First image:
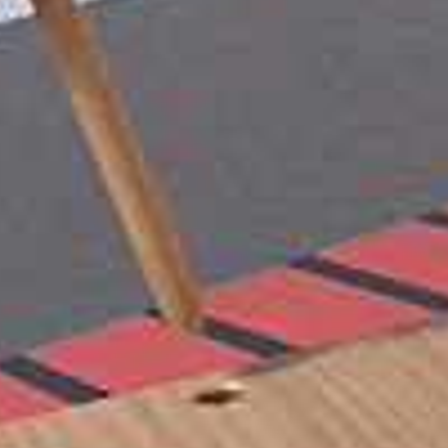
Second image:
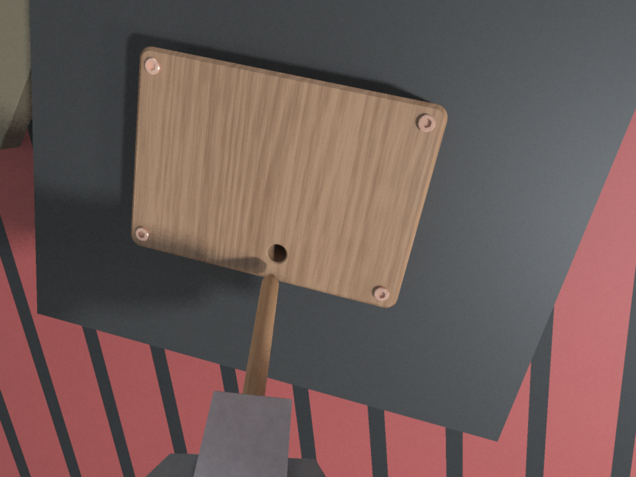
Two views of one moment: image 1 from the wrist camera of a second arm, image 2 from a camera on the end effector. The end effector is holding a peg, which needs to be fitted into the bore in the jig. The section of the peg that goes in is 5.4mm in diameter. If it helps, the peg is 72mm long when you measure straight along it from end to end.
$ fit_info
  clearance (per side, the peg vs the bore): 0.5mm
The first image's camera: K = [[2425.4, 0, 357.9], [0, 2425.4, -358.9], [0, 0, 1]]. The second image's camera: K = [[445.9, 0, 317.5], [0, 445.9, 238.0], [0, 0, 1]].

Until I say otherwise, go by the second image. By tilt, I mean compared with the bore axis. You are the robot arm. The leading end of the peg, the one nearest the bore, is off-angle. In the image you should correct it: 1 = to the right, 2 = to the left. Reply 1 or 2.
1
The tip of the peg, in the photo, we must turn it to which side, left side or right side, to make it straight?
right
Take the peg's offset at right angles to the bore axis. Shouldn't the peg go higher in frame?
Yes
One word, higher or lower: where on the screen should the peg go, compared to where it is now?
higher
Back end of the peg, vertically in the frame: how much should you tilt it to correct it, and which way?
17°, up
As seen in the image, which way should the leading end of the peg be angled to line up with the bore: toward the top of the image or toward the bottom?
bottom
